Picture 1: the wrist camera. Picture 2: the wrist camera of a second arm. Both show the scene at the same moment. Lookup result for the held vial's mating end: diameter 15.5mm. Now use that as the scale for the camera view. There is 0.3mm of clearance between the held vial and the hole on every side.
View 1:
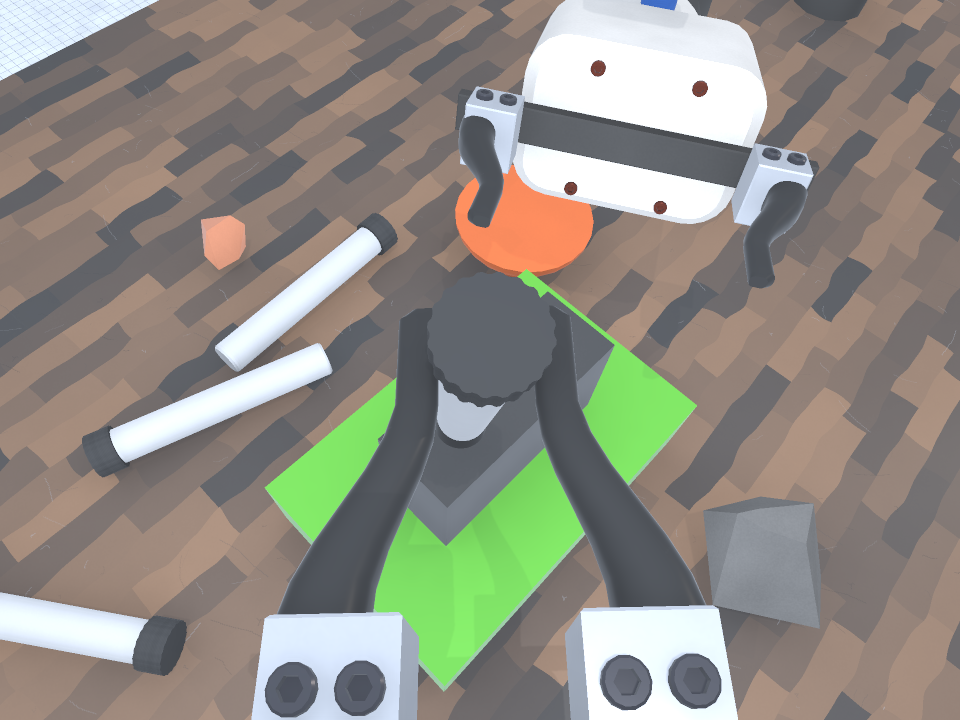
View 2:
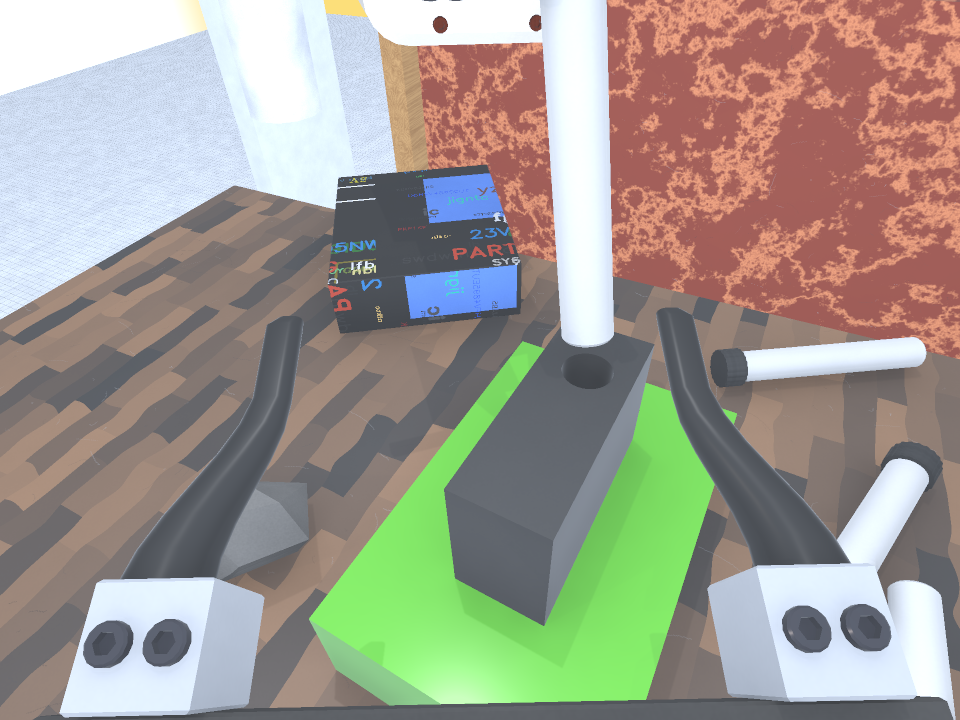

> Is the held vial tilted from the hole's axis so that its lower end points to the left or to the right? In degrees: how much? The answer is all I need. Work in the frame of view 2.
Right, 9°
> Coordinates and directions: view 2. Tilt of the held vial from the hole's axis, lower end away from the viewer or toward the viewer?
Toward
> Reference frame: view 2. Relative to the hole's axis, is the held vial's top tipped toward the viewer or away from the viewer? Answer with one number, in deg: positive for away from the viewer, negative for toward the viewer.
+15
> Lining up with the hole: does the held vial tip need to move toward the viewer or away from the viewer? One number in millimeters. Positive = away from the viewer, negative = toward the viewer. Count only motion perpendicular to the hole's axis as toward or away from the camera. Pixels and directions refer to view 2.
-1.8
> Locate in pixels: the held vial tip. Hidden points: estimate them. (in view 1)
(462, 415)
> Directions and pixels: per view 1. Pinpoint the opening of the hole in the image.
(460, 424)
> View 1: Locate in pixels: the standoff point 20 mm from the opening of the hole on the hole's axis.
(462, 397)
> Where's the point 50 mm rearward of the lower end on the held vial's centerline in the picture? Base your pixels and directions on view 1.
(471, 390)
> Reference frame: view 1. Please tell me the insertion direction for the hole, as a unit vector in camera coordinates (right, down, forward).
[-0.06, 0.48, 0.88]
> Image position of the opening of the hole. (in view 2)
(587, 370)
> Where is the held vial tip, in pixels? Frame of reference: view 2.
(587, 337)
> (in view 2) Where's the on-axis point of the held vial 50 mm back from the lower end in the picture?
(580, 165)
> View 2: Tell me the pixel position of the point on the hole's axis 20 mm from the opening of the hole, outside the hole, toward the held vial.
(594, 320)
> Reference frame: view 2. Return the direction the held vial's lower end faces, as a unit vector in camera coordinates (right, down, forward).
[0.12, 0.89, 0.43]
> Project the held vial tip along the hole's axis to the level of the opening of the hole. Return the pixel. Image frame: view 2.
(584, 366)
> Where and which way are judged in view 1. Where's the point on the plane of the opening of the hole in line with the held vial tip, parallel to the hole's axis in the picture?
(461, 431)
